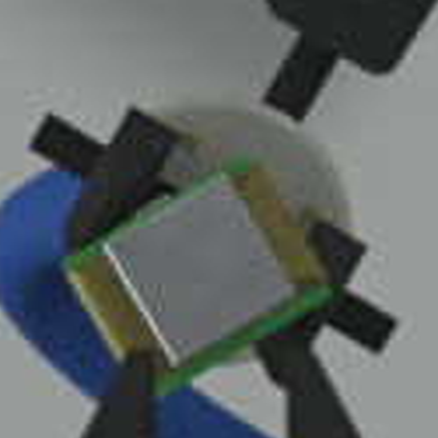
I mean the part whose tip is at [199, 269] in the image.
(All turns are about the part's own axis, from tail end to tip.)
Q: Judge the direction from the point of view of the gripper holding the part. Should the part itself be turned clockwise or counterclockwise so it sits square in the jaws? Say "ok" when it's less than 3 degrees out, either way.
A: Clockwise
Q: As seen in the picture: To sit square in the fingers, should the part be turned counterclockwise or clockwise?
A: Counterclockwise
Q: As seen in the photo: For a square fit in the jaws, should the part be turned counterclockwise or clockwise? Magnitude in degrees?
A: 28.8 degrees counterclockwise
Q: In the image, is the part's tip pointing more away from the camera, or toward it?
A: Toward
